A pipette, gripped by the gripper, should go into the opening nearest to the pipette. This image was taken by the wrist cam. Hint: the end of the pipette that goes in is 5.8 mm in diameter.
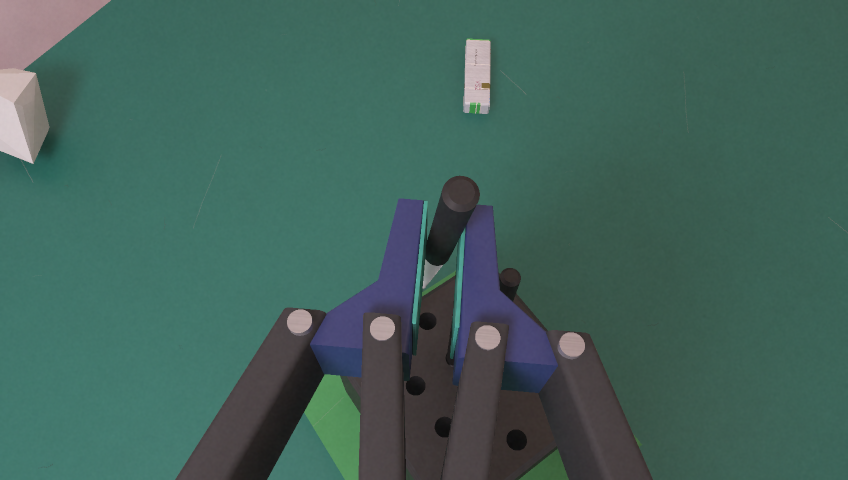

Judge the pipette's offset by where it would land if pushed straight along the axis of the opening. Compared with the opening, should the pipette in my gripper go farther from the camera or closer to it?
It should go farther from the camera.
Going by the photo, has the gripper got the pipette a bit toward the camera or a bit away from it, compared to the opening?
A bit toward the camera, 2 mm.
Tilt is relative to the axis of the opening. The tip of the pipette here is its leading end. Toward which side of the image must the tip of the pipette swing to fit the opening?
Right
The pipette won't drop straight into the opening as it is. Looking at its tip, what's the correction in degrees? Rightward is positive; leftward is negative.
+4°
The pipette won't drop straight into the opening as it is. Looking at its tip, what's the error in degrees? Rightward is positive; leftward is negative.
-4°
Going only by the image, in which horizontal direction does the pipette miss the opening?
Leftward
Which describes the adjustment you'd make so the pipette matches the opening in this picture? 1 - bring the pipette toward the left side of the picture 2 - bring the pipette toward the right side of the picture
2
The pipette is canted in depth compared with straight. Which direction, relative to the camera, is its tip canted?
Away from the camera
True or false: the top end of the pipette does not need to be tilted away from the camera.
False
